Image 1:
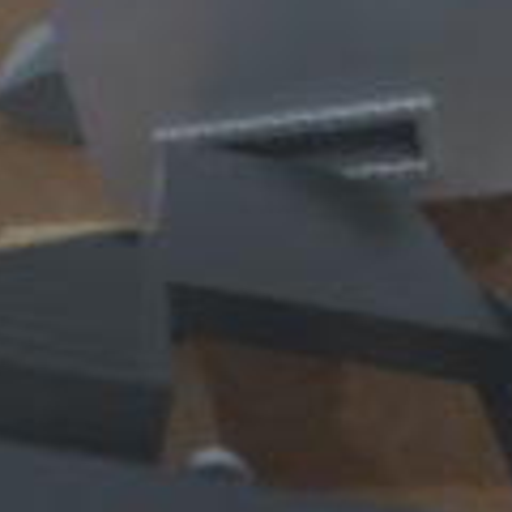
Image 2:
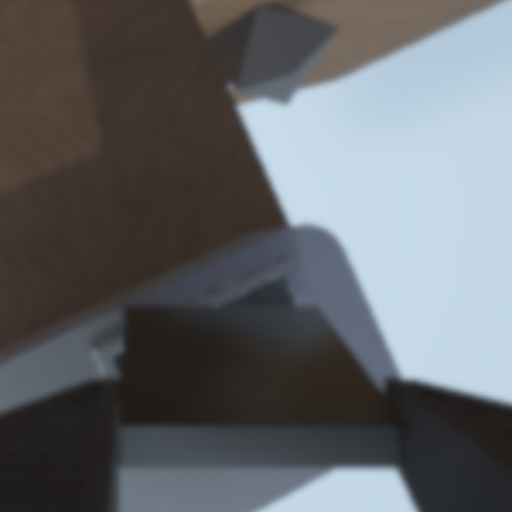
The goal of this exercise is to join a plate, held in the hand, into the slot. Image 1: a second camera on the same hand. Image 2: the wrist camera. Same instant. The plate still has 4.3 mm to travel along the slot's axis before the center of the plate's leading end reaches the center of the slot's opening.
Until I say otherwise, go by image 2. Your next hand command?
Tilt the plate's back end 17° toward the top of the picture and 6° to the far side, pivoting on its leading end. Roll it 23° counterclockwise, as seen from its back end. Move the plate 2.9 mm toward the bottom of the picture and 1.3 mm to the near side. Then slide it straight in.
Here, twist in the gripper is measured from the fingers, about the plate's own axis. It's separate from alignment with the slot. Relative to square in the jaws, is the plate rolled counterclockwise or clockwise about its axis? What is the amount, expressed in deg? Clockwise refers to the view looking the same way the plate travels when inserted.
0°
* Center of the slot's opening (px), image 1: (294, 156)
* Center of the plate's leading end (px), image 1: (277, 179)
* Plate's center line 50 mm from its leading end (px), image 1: (321, 305)
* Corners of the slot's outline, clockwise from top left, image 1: (172, 149), (415, 120), (423, 163), (183, 190)
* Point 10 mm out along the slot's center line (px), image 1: (288, 186)
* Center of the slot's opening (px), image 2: (207, 331)
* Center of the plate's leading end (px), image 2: (221, 320)
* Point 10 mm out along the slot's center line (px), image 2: (219, 335)
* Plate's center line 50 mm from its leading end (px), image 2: (255, 424)
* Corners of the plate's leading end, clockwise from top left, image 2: (125, 305), (317, 305), (316, 335), (125, 335)
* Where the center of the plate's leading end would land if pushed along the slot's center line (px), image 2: (215, 319)
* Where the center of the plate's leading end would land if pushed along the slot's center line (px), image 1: (280, 166)
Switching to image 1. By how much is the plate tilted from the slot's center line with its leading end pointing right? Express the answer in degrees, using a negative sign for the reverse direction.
-10
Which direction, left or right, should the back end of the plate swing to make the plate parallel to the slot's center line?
Left
